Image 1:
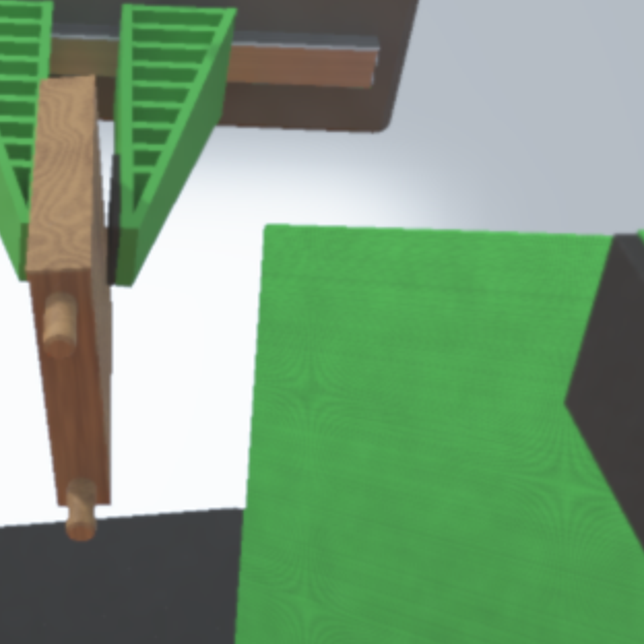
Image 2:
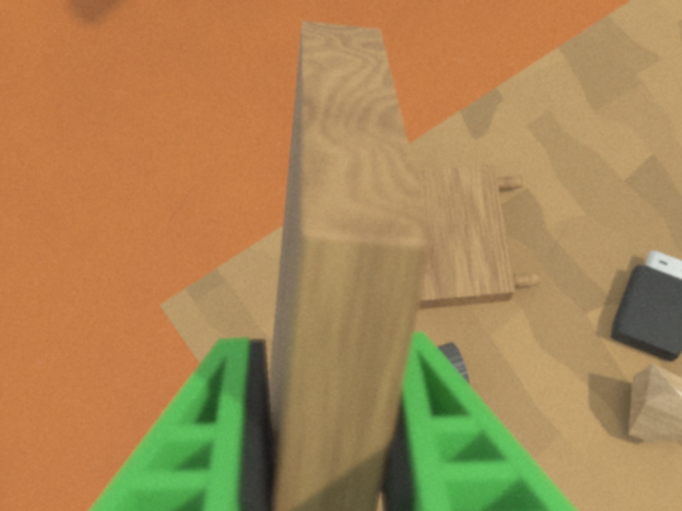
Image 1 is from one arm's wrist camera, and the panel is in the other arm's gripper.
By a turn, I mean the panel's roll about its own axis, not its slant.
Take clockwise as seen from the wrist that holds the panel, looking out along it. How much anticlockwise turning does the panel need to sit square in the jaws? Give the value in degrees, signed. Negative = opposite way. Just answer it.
+8
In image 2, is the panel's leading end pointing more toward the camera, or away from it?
Away
